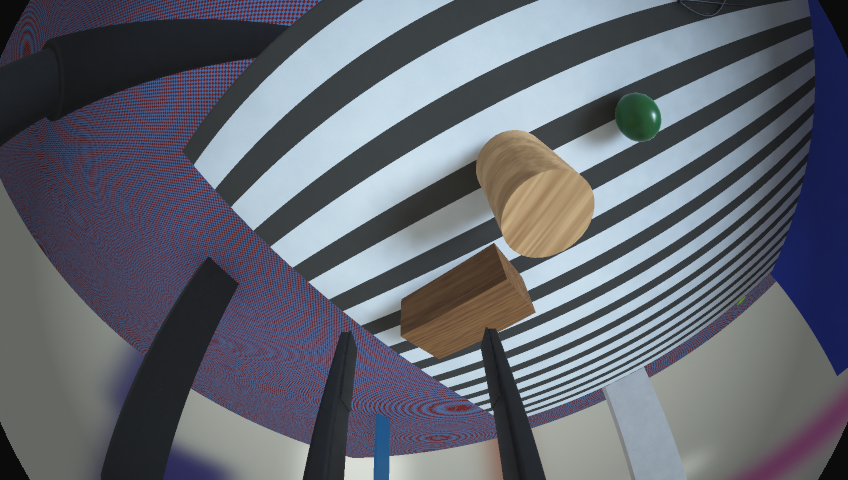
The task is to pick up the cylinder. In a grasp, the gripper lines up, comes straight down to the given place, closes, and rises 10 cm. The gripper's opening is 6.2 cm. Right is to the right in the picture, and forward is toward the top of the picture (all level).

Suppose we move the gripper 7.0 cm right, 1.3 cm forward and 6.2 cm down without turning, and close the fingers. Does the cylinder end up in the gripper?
No

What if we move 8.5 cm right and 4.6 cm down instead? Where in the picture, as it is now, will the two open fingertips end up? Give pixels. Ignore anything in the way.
(506, 271) and (590, 266)

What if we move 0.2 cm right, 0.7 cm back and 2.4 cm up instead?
(356, 390) and (492, 386)

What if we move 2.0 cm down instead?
(359, 308) and (476, 305)

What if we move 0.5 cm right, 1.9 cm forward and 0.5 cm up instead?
(357, 325) and (503, 320)

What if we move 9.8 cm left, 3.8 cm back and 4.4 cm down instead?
(249, 312) and (322, 316)

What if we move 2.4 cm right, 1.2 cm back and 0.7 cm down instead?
(405, 342) and (519, 335)

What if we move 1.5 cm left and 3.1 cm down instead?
(335, 293) and (445, 291)

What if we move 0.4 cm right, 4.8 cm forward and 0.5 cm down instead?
(345, 257) and (507, 253)
